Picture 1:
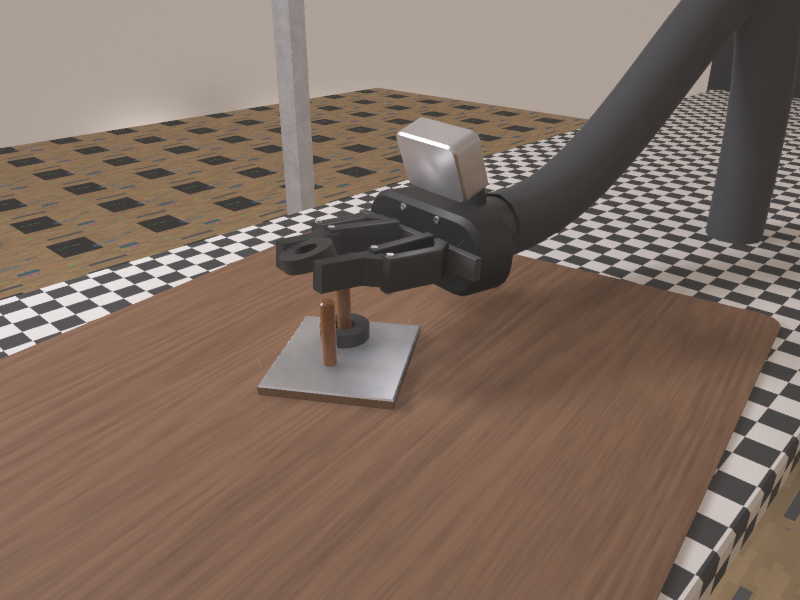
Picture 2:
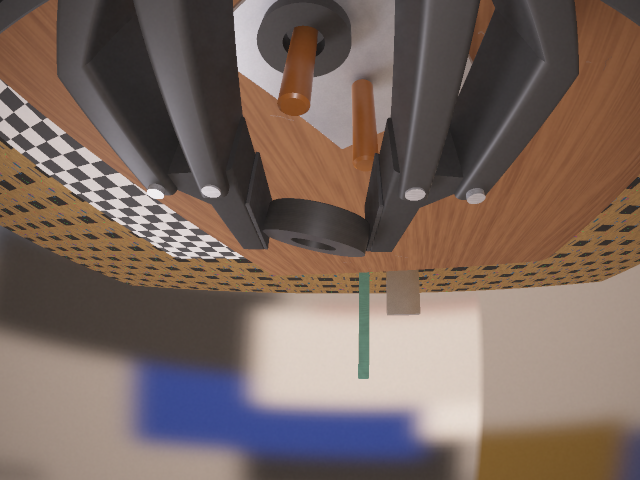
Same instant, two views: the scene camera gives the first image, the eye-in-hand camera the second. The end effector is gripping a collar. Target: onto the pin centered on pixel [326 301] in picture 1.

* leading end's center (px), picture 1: (310, 263)
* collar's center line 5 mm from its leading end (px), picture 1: (307, 255)
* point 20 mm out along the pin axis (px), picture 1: (325, 270)
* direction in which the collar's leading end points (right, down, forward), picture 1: [0.27, 0.88, 0.40]
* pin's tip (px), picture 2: (365, 165)
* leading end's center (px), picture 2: (319, 216)
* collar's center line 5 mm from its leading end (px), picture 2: (316, 231)
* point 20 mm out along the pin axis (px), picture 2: (367, 217)
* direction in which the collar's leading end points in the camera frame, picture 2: [0.22, -0.96, 0.15]
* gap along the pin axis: 20.0 mm
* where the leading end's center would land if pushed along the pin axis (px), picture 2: (322, 164)
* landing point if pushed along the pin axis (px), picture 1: (312, 293)
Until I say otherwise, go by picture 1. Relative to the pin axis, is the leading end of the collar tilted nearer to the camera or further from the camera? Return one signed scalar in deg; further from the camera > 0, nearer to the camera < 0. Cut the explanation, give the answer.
-3
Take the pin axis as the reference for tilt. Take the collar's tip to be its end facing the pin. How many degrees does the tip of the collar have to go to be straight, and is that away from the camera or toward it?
3°, away from the camera
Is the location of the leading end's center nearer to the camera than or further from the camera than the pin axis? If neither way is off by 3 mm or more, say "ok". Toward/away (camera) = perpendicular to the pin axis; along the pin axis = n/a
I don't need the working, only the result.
further
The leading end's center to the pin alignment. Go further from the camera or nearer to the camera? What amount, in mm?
nearer, 12.6 mm
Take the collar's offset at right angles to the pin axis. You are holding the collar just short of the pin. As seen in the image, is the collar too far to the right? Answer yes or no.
No
